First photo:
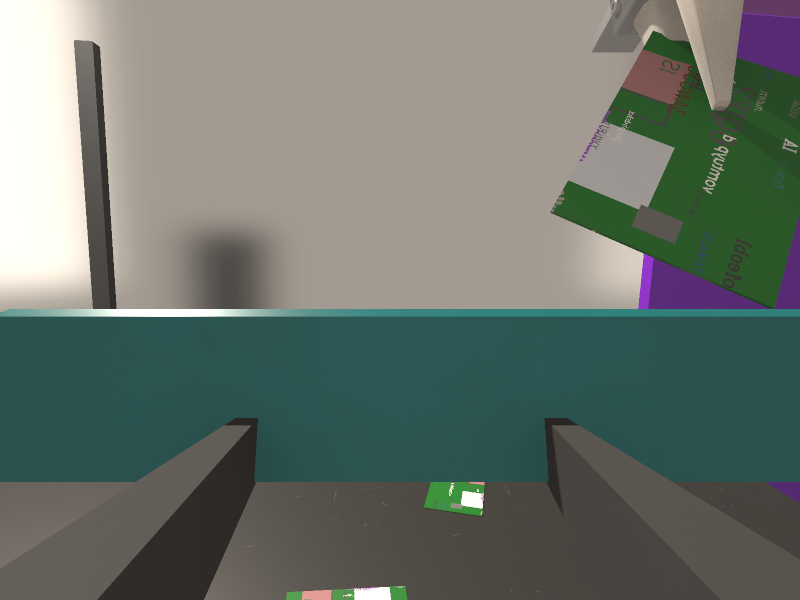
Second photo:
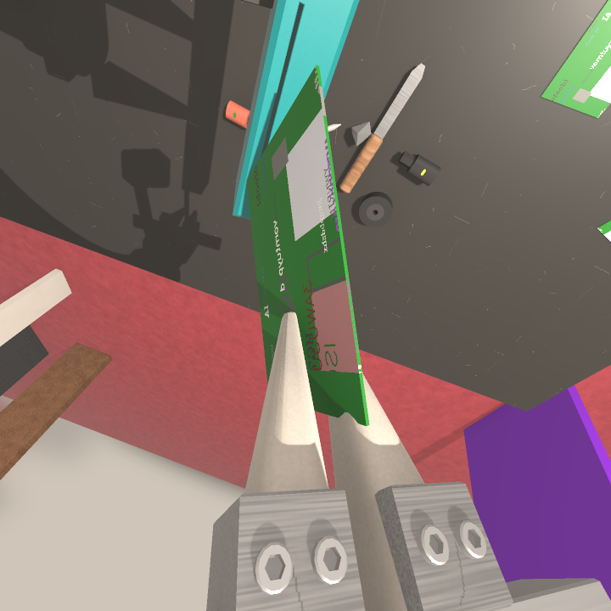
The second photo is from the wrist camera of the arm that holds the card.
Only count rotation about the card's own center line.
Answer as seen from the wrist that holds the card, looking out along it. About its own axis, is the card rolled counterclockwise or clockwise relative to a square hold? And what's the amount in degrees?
9° clockwise
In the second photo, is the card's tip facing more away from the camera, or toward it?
away
